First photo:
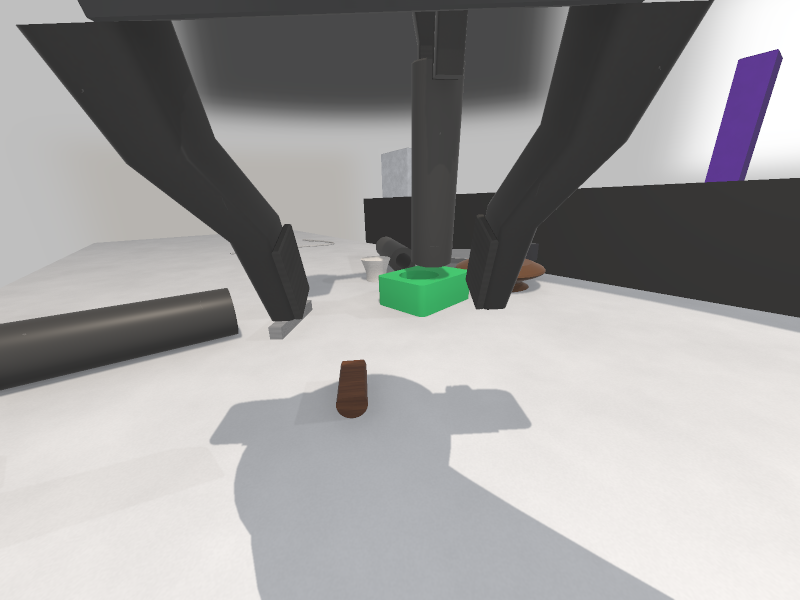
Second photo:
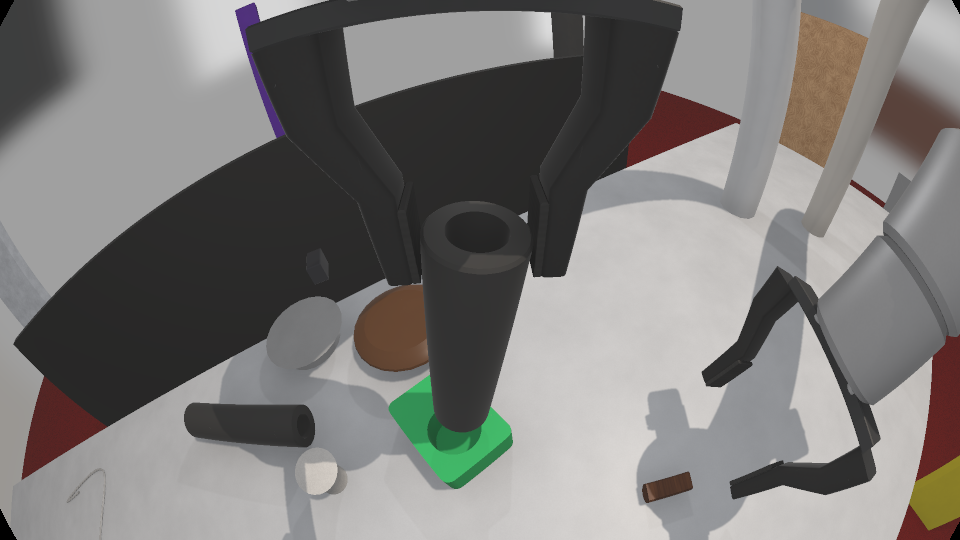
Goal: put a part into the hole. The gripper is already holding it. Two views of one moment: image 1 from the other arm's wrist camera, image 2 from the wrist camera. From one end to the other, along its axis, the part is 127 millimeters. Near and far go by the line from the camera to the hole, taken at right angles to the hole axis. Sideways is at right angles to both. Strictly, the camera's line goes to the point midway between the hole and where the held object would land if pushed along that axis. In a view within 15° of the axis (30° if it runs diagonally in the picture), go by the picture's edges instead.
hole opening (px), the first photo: (418, 274)
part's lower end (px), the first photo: (431, 259)
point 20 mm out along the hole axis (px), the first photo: (418, 251)
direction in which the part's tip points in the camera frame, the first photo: [0.03, 0.86, 0.50]
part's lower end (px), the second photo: (461, 406)
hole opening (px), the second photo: (454, 428)
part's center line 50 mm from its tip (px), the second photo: (465, 366)
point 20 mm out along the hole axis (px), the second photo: (447, 417)
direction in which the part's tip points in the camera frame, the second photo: [-0.09, 0.71, 0.70]
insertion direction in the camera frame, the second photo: [0.12, 0.72, 0.68]
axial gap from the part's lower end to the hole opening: 1.36 cm
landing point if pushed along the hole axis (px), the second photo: (465, 414)
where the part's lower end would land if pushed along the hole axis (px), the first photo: (431, 276)
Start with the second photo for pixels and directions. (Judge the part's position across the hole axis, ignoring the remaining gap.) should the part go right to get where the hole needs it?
no
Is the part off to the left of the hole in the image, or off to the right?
It's off to the right.
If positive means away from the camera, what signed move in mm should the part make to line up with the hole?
-5.1 mm
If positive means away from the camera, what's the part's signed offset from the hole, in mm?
+5.1 mm
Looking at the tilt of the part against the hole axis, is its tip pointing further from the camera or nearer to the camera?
further
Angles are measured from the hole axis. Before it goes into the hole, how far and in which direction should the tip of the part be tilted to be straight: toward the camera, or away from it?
6° toward the camera
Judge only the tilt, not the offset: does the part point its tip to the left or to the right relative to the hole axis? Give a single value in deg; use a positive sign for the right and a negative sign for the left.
-10
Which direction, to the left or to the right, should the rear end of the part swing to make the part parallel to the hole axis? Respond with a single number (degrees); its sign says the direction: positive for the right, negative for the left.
-10
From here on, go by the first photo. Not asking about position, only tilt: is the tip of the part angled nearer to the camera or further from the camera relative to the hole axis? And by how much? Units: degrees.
further, 12°
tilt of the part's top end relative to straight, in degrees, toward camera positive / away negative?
+12°
